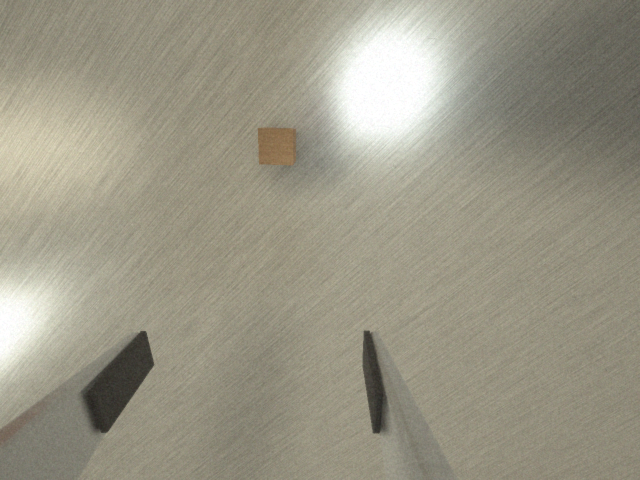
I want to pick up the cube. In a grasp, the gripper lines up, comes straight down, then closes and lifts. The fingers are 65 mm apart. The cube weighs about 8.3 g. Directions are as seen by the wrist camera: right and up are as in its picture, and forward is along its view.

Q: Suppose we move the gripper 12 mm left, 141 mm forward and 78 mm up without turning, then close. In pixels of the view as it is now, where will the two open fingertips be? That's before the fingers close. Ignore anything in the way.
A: [234, 179] and [321, 178]

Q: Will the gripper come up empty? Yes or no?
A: Yes

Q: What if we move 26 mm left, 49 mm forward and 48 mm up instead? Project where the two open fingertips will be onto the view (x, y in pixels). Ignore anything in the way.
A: [150, 208] and [290, 206]

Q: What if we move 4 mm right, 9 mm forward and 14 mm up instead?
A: [176, 296] and [370, 295]
